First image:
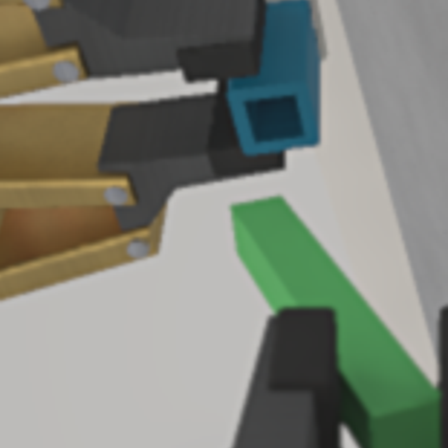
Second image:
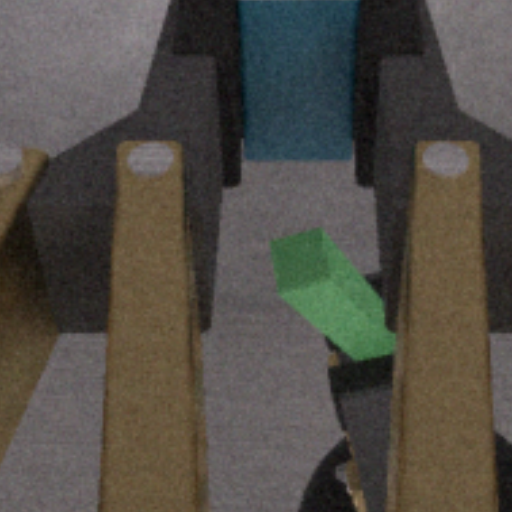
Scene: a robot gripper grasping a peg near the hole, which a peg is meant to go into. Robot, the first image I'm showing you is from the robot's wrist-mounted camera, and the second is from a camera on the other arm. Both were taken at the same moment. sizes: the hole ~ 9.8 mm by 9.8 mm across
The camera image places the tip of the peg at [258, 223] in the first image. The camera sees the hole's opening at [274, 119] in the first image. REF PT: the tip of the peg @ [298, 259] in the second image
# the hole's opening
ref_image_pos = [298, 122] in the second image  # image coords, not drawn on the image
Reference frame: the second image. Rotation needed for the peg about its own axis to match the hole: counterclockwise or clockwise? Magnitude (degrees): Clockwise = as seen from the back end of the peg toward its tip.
7° counterclockwise
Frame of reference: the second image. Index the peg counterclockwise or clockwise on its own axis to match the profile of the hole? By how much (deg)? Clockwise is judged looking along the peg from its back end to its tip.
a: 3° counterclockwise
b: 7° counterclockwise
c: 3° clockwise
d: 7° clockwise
b
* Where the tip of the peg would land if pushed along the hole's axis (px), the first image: [264, 120]
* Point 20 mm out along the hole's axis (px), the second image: [298, 213]
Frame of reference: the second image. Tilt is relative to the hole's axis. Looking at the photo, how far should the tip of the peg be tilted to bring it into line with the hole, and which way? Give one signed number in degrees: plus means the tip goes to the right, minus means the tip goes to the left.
15°
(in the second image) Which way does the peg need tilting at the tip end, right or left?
Right
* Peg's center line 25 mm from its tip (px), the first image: [300, 282]
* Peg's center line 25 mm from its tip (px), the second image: [335, 297]
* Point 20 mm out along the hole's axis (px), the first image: [271, 188]
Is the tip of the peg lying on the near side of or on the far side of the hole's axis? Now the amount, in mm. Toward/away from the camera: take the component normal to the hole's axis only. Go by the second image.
2.0 mm to the near side
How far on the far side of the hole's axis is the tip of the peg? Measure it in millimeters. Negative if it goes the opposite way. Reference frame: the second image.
-2.0
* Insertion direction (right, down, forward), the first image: [-0.06, -0.73, 0.68]
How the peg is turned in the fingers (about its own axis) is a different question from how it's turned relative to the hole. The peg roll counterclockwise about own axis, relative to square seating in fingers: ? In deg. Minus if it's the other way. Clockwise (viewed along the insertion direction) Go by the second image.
+3
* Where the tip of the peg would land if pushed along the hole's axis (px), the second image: [299, 133]
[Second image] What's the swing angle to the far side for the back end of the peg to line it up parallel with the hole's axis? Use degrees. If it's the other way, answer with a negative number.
-21
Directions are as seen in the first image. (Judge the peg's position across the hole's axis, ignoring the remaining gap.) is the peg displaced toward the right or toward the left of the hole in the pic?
toward the left
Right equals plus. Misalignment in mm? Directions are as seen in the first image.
-2.0 mm
